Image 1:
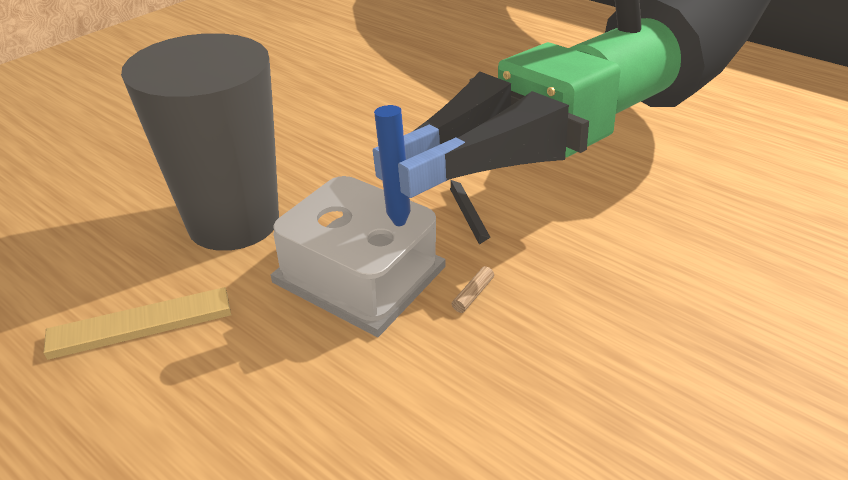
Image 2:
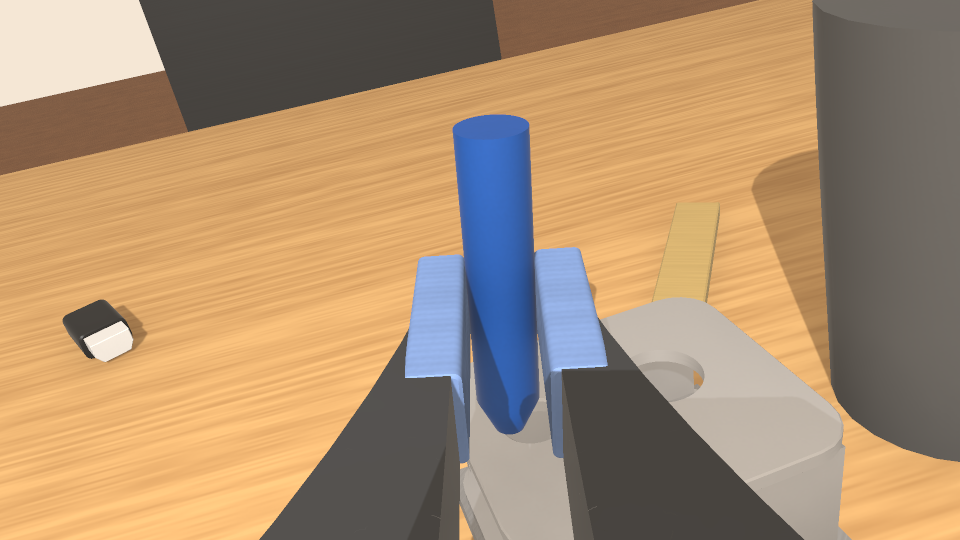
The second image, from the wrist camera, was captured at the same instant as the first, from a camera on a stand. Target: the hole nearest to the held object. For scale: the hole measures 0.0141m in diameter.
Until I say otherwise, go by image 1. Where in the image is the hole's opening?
(380, 237)

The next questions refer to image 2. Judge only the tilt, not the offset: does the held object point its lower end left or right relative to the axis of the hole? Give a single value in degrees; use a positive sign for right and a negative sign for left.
-6

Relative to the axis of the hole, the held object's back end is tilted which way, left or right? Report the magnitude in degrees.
right, 6°

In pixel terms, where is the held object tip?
(509, 424)

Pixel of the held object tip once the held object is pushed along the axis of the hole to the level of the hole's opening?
(515, 452)

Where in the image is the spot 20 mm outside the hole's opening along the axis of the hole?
(521, 348)

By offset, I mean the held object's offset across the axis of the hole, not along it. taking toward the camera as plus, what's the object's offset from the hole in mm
+9.3 mm

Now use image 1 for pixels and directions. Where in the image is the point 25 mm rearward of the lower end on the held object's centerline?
(395, 183)

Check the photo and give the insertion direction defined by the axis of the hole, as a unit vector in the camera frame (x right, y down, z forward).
[0.00, 0.76, 0.65]

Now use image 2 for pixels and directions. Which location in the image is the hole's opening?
(533, 419)

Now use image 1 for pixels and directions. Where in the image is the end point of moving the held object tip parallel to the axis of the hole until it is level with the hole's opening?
(400, 234)

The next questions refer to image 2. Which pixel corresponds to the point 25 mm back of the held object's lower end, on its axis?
(503, 325)

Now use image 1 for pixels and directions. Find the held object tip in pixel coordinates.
(399, 222)
